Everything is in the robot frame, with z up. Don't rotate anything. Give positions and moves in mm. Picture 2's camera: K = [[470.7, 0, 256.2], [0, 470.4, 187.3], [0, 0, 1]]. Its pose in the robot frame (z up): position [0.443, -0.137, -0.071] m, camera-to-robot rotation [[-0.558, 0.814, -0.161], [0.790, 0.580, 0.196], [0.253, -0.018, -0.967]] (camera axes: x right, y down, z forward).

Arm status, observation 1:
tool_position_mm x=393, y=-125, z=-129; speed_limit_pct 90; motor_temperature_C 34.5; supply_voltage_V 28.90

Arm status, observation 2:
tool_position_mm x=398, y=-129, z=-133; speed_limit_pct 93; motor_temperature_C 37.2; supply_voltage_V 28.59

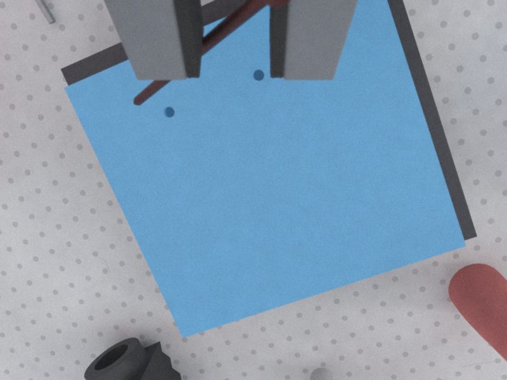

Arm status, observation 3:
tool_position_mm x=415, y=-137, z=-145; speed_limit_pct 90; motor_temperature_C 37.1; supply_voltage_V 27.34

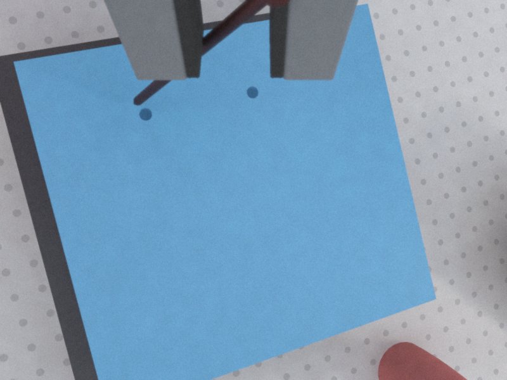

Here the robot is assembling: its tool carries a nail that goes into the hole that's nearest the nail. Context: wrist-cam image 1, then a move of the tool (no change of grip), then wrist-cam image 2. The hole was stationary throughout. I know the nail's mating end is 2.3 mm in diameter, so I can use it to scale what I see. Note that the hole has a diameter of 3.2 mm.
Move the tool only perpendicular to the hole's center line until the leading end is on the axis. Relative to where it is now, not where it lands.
x=0, y=4, z=0

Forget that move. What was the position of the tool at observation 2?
x=398, y=-129, z=-133
